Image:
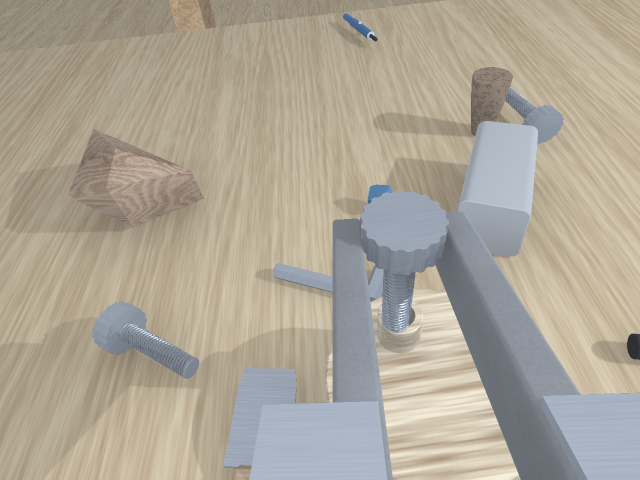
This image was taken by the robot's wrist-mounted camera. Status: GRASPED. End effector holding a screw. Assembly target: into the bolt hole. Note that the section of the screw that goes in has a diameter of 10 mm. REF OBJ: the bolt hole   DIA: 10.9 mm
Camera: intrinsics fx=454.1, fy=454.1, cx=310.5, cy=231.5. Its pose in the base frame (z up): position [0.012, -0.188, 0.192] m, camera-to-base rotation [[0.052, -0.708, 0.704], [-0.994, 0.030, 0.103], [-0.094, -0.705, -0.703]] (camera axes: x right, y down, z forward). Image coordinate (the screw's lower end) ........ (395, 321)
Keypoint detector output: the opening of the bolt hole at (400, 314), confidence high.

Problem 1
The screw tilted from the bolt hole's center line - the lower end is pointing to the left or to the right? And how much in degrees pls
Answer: 1° left

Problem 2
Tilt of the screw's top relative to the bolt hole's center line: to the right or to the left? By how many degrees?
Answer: 1° right

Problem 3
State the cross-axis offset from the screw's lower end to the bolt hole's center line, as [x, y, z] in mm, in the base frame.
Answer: [4.5, -2.2, 0.0]

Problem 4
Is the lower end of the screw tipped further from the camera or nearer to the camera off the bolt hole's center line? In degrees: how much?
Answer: 1° further

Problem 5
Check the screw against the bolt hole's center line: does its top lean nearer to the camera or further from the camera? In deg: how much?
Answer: 1° nearer

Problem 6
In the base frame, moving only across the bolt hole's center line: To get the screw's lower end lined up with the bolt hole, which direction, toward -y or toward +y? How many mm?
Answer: 2.2 mm -y

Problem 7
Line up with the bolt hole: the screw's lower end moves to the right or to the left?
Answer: Right

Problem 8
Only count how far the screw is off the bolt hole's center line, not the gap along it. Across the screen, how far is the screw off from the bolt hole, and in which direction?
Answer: 1.6 mm to the left

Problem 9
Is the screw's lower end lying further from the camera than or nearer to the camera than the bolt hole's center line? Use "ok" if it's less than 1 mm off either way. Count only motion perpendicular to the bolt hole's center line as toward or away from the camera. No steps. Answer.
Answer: Nearer

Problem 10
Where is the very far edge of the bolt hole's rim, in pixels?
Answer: (401, 302)

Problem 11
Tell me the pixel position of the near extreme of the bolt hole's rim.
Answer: (399, 327)

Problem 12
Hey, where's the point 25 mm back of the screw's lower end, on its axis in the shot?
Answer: (398, 278)

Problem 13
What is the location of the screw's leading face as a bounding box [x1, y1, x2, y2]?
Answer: [381, 310, 408, 333]

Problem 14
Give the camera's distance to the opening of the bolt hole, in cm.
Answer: 17.2 cm

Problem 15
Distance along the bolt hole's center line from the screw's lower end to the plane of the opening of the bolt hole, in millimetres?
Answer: 2.3 mm

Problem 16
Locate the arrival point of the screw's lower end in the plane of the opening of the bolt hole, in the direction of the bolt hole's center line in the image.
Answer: (395, 325)
